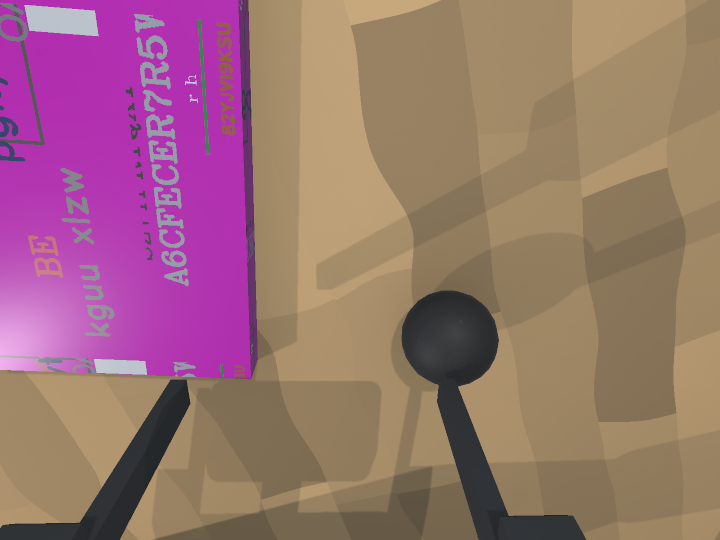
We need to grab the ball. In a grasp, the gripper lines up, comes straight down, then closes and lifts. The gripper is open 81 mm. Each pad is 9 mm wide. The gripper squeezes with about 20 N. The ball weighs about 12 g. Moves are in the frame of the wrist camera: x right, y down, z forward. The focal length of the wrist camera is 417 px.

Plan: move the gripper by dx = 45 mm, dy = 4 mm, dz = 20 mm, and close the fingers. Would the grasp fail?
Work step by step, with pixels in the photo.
Open fingertips: [331, 383] and [545, 382]
Their height above the table: 18 mm
Way in: clear.
The fingers overlap it by 8 mm from their tips.
They only catch its edge, so the first finger pushes it aside.
Answer: Yes.

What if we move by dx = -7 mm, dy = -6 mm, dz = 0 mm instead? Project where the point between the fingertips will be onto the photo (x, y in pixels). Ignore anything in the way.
[294, 371]

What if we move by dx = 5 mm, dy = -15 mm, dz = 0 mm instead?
[329, 344]

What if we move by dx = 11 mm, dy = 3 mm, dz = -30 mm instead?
[346, 434]
